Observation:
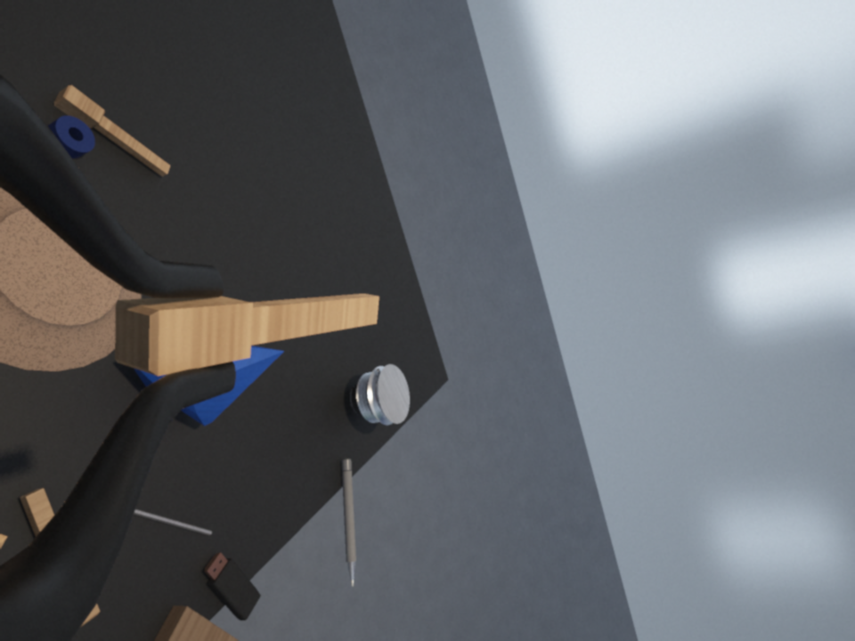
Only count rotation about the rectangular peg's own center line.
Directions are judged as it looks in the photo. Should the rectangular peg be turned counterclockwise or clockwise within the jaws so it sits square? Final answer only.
Counterclockwise
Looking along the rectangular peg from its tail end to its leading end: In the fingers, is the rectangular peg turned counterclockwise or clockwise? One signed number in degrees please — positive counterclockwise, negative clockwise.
-15.2
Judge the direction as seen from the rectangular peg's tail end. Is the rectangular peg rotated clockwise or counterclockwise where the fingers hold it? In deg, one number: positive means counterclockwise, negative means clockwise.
-15.2
